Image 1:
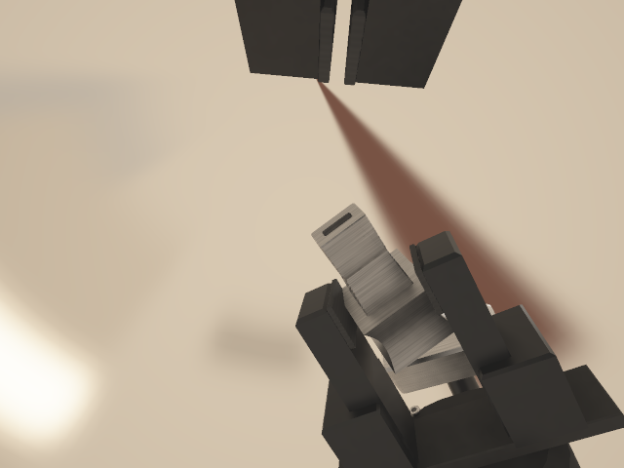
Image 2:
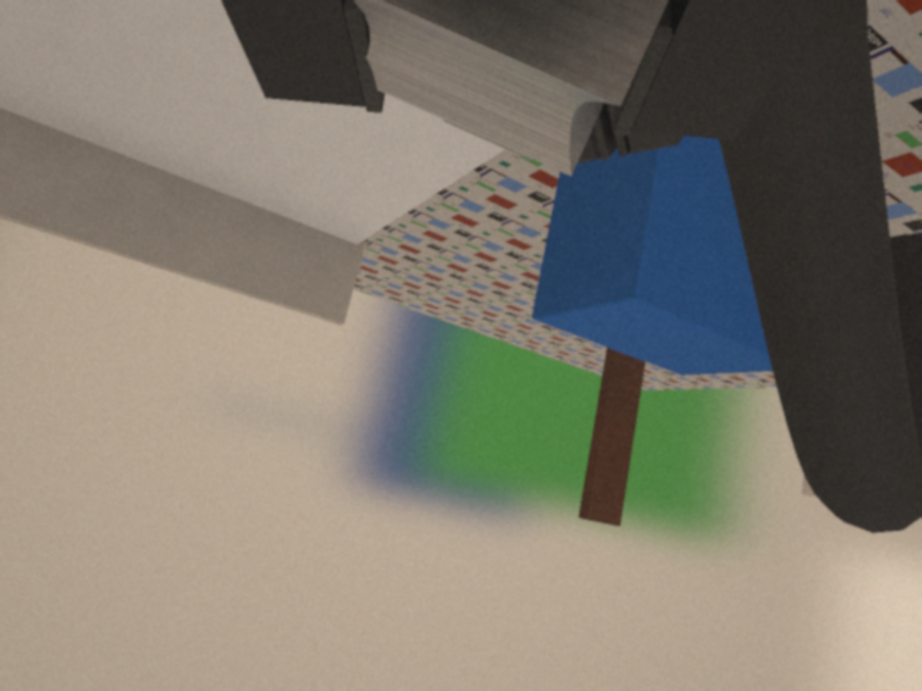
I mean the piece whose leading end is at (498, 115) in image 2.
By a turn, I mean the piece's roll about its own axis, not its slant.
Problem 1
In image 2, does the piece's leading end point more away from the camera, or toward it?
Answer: Away

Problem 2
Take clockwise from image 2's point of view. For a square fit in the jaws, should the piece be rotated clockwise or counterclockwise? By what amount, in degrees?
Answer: Counterclockwise, 18 deg
